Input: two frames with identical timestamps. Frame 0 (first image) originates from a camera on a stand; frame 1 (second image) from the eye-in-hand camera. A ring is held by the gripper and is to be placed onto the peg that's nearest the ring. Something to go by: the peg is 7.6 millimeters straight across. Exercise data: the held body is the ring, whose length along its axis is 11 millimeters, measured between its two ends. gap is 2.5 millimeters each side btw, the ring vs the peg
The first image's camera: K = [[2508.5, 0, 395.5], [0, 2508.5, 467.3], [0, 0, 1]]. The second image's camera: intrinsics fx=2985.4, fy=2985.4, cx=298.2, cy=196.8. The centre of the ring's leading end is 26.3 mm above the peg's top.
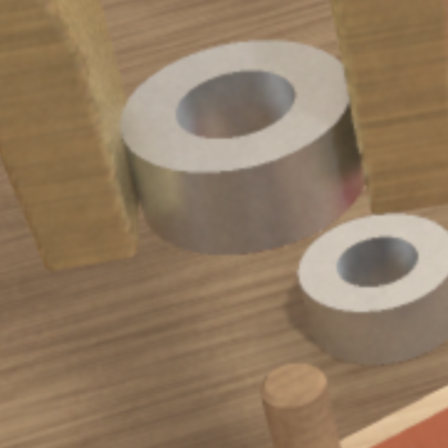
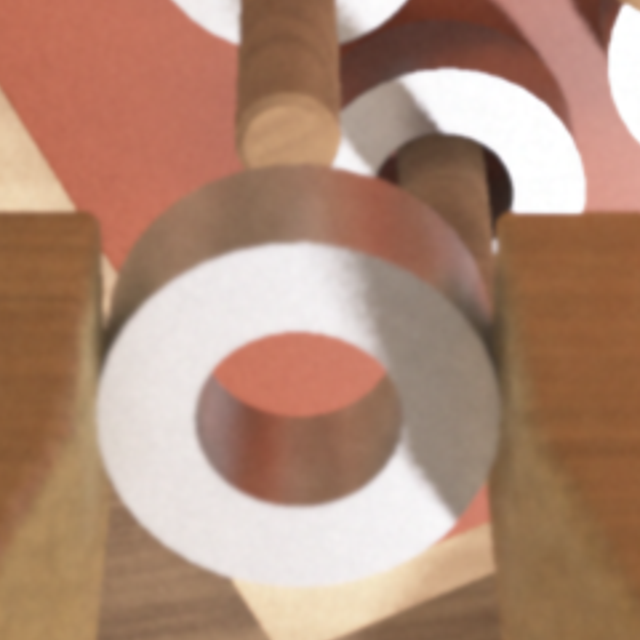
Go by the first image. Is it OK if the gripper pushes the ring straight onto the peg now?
Yes. It's lined up and straight, so guide it straight on.
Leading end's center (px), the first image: [254, 188]
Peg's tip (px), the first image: [291, 380]
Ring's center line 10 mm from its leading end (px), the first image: [236, 109]
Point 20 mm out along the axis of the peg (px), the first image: [258, 238]
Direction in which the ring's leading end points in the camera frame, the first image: [0.15, 0.75, 0.65]
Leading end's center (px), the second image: [298, 331]
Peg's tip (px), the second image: [287, 145]
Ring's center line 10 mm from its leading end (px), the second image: [298, 415]
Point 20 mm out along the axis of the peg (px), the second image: [286, 286]
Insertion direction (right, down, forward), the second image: [0.00, -0.48, 0.88]
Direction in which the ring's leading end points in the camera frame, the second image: [0.00, -0.47, 0.88]
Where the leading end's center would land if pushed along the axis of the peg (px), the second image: [298, 140]
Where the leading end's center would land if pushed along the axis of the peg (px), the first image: [298, 377]
